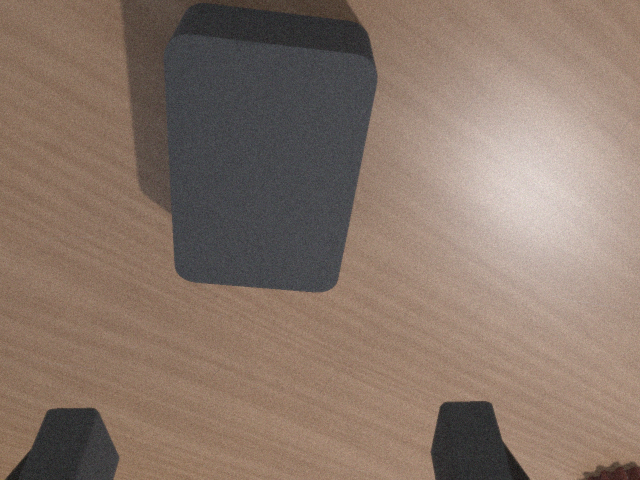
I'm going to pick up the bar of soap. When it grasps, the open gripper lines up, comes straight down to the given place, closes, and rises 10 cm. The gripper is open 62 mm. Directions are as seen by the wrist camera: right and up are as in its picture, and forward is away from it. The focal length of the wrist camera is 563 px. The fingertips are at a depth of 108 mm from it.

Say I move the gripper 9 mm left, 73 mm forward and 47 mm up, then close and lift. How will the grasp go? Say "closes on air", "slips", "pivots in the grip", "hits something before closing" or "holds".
holds

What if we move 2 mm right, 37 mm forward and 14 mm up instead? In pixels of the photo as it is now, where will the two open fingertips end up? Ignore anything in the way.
(170, 331) and (412, 327)

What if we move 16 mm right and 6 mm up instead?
(193, 399) and (517, 394)

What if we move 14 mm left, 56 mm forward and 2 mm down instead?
(133, 373) and (346, 370)
